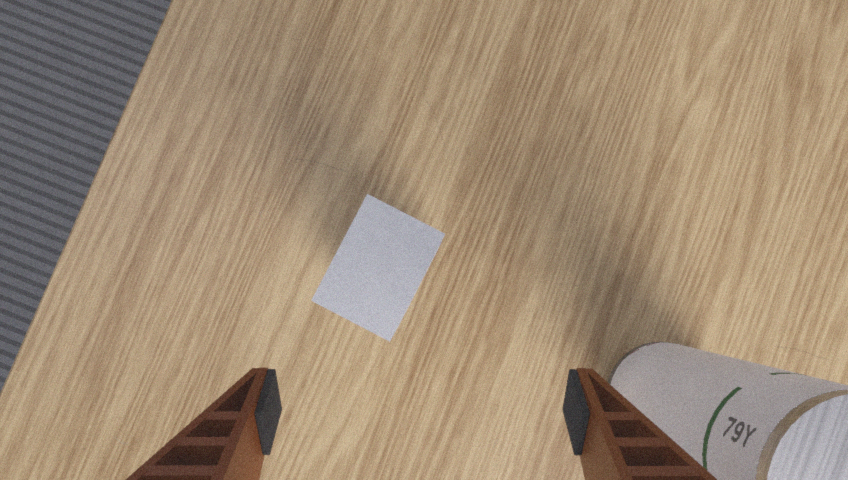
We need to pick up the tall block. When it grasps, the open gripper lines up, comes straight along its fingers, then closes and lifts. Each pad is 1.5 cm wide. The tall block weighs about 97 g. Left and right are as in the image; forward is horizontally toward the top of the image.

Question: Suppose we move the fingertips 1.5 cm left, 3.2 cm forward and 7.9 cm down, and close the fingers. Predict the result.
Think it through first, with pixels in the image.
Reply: Open fingertips: (289, 271) and (477, 272)
Their height above the table: 5.2 cm
Way in: clear.
The fingers overlap it by 4.9 cm from their tips.
Width at the pads: 3.8 cm
Once gripped, the pads press on it head-on.
Weight: about 97 g
Center of mass: (387, 270)
The pads can hold that.
Answer: It's held firmly, and lifts cleanly.
